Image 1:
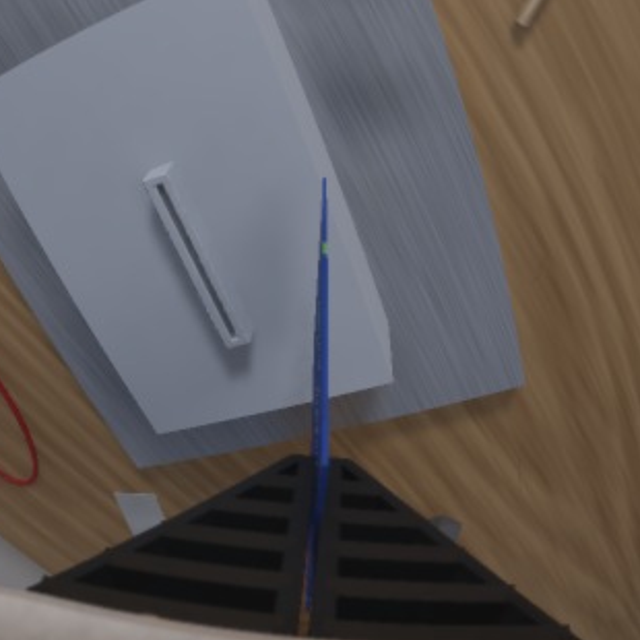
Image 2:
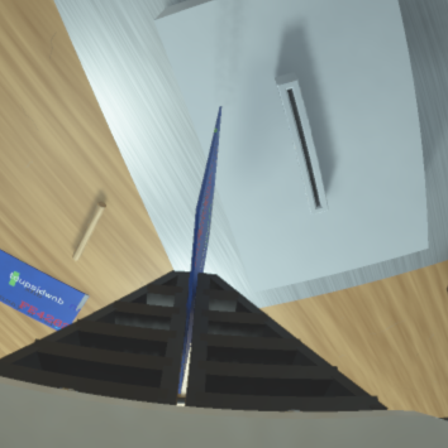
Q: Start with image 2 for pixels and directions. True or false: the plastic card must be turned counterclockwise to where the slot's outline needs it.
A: True
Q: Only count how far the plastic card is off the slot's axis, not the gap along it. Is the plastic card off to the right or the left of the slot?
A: It's off to the left.
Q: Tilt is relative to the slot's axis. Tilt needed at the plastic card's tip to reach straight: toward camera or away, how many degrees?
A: Toward, 7°
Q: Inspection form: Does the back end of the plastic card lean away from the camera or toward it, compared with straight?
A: The back end leans 7° toward the camera.
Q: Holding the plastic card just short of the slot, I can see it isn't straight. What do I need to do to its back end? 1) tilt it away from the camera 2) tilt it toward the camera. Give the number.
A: 1
